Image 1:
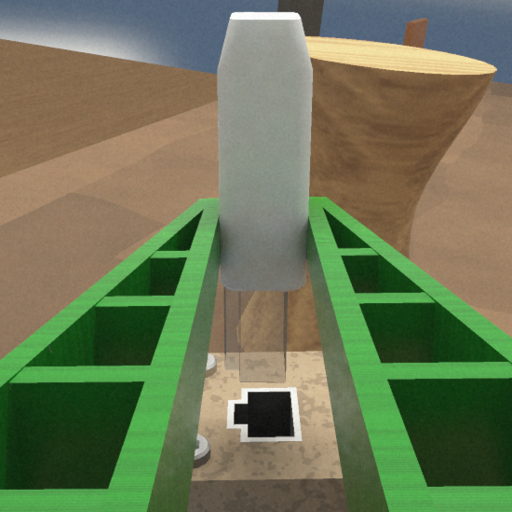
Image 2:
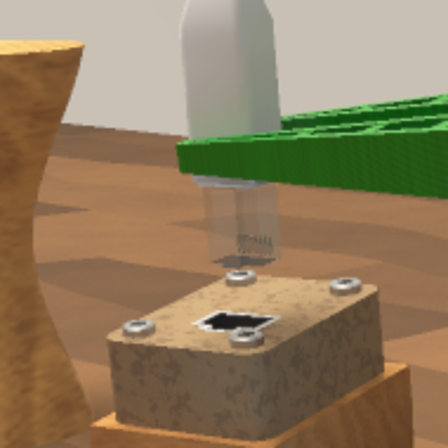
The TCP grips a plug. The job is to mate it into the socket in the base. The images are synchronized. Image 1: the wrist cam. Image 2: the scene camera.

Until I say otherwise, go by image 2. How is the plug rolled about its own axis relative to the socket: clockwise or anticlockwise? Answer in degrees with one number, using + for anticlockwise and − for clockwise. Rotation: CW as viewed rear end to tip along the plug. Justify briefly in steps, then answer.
Across its tip, its midline runs from (219, 258) to (272, 263)
Matched to the socket, that would run from (218, 258) to (272, 263)
So it's rolled about 1° clockwise
Final answer: -1
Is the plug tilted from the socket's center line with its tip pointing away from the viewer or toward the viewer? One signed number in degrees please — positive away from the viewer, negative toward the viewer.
-1
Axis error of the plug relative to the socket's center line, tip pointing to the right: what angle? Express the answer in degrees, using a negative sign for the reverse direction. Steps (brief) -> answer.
Tip at (245, 260)
30 mm back along its center line: (232, 99)
If it were straight, that would be at (229, 99)
The difference has a component of 2.3 px to the right
At about 5.59 px/mm, that's 2.3 / 5.59 = 0.4 mm
Its rear end leans asin(0.4 / 30) = 1° that way, so its tip points to the left
Final answer: -1
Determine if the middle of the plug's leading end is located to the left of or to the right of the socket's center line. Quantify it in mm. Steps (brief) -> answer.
Tip at (245, 260), socket at (236, 321)
Gap along the axis ≈ 12.1 mm
Pushed straight in, it lands at (251, 324)
Its miss has a component of 15.2 px to the right
Scale that way ≈ 5.45 px/mm
Offset = 15.2 / 5.45 = 2.8 mm
Final answer: 2.8 mm right
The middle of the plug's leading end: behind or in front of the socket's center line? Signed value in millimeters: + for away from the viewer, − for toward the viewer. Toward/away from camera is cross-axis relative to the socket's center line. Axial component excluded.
-3.3
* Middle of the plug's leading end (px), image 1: (262, 361)
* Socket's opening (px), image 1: (270, 413)
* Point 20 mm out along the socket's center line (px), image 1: (268, 301)
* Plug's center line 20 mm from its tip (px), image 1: (263, 237)
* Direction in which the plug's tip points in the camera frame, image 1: [0.00, 0.94, 0.35]
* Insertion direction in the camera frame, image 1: [0.02, 0.94, 0.35]
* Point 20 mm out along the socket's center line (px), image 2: (225, 216)
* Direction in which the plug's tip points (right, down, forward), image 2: [0.11, 0.98, 0.18]
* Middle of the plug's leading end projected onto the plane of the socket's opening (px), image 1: (263, 429)
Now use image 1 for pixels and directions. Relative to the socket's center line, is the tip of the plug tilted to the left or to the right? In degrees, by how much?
1° left
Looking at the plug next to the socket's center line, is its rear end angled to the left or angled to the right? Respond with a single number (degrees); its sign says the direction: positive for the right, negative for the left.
+1
